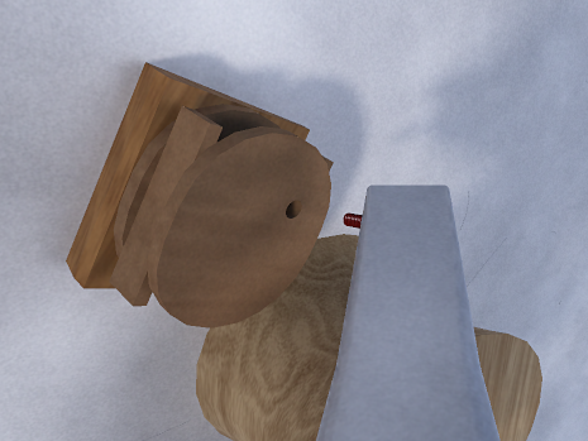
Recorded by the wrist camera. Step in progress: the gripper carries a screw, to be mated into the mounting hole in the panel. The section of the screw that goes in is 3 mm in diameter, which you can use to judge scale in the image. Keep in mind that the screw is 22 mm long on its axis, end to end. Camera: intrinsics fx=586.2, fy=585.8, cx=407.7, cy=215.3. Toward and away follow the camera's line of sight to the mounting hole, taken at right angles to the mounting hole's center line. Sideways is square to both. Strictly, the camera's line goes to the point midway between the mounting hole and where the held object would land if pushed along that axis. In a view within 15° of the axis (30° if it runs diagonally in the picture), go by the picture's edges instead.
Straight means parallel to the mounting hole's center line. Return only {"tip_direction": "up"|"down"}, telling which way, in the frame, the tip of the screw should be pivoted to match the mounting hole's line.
{"tip_direction": "up"}
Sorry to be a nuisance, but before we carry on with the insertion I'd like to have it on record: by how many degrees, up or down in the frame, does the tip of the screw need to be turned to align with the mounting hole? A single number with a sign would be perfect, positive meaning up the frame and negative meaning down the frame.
+14°
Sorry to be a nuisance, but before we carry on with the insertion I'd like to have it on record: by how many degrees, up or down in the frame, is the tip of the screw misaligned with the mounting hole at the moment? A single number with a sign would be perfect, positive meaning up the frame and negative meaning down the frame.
-14°
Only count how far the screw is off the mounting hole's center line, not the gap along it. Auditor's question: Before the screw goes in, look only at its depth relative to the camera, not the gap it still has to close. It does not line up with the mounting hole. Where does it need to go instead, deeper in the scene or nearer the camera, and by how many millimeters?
Nearer the camera, 4.0 mm
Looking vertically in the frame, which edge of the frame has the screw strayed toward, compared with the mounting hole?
The top edge
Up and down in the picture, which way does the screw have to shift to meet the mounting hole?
Down
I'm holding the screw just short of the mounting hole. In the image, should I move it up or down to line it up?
down
